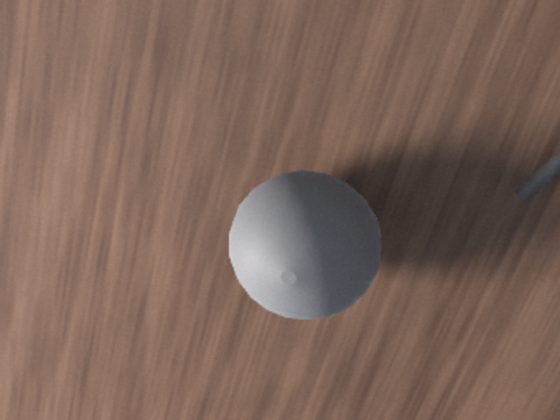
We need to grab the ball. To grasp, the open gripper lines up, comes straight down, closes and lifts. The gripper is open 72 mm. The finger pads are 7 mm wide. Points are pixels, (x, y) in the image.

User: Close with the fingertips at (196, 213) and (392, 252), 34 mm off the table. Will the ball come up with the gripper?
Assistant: Yes
